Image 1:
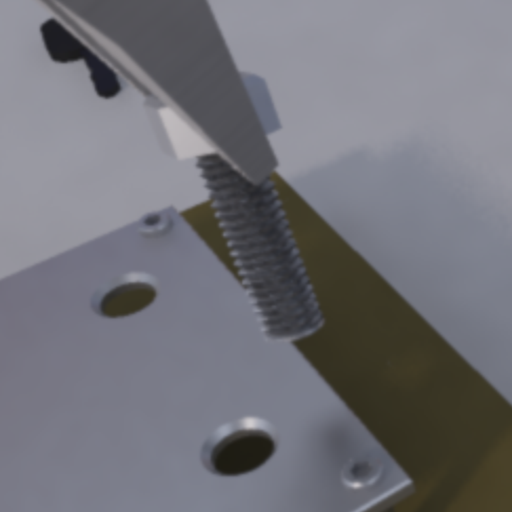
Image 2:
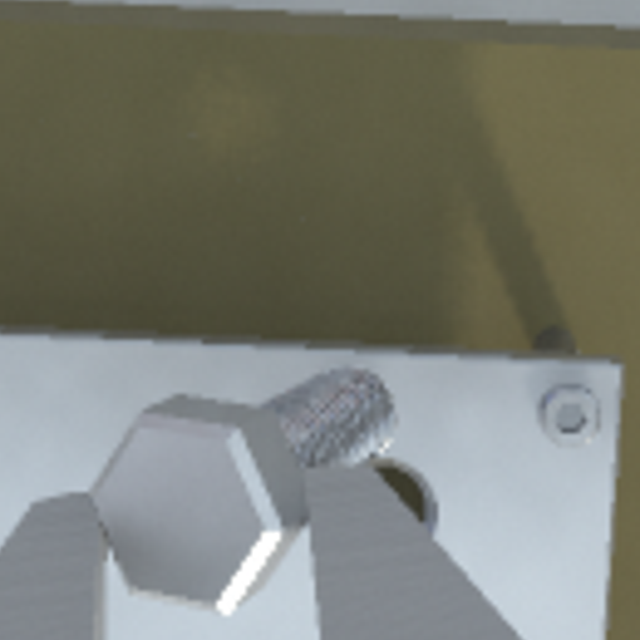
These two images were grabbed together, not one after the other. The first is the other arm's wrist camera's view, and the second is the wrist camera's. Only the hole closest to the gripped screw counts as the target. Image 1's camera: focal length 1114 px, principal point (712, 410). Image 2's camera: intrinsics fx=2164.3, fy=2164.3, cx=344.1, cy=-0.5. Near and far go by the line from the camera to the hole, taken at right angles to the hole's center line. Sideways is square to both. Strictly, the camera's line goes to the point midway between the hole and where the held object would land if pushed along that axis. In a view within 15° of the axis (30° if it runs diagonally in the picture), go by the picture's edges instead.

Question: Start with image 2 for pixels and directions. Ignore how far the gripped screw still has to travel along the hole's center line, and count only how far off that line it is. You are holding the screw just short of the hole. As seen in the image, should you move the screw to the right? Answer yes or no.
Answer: Yes

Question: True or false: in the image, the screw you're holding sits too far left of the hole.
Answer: True

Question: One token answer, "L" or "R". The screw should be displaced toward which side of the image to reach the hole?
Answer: R

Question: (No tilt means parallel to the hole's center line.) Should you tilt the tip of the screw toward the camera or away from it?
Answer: toward

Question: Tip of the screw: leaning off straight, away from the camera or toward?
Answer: Away

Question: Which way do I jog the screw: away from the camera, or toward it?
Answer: away

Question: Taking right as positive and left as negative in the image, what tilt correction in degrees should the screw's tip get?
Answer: -20°
